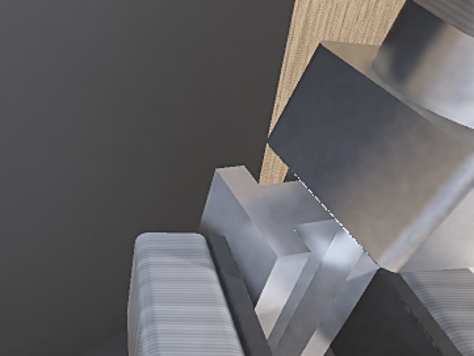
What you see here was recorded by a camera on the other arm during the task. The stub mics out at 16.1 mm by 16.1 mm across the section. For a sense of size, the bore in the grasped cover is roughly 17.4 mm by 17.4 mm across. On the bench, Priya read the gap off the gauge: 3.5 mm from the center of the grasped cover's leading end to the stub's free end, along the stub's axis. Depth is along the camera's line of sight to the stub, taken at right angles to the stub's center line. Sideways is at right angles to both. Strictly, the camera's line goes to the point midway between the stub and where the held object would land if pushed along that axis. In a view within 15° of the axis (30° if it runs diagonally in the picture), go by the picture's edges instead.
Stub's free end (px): [300, 201]
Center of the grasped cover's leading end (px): [388, 196]
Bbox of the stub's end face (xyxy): [221, 158, 389, 253]
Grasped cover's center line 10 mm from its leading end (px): [441, 128]
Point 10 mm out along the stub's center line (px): [328, 138]
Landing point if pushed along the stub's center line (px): [376, 217]
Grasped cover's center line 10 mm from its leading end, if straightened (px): [428, 128]
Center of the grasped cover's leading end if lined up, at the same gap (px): [309, 180]
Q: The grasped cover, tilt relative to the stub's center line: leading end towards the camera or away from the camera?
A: Towards
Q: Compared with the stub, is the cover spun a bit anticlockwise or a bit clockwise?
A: anticlockwise
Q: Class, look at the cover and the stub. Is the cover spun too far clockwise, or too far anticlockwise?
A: anticlockwise
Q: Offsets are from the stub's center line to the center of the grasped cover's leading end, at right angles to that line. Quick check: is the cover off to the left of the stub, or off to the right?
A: It's off to the right.
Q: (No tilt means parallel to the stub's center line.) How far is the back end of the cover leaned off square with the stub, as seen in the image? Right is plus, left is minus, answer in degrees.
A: 6.4°
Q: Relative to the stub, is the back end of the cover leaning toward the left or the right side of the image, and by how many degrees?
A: Toward the right side, 6.4 degrees
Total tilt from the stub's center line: 9.7°
